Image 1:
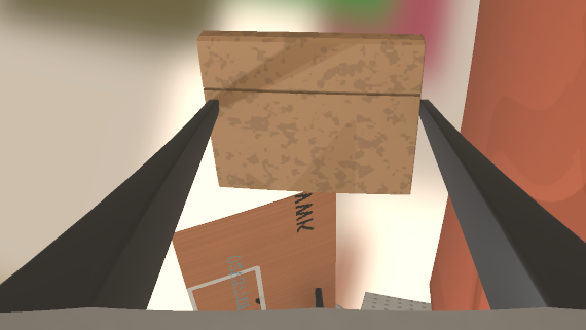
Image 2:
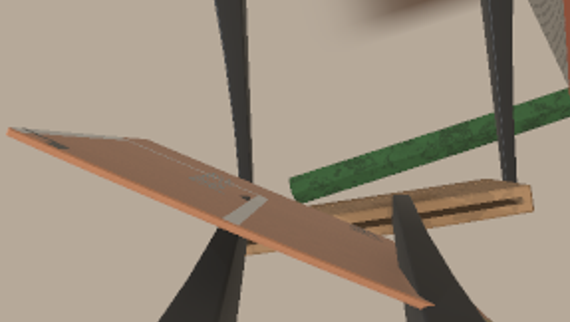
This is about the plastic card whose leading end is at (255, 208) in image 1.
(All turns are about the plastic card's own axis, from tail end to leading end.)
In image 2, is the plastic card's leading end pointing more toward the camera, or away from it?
Away
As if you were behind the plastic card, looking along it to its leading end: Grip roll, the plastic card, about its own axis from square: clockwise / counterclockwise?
Clockwise
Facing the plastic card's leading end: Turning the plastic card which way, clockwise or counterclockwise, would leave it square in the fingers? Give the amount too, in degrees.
23° clockwise
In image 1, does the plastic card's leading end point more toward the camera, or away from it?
Toward
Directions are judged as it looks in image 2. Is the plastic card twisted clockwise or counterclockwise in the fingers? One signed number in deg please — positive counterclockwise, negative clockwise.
-23
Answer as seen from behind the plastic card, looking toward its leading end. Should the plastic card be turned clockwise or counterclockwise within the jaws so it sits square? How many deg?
23° counterclockwise
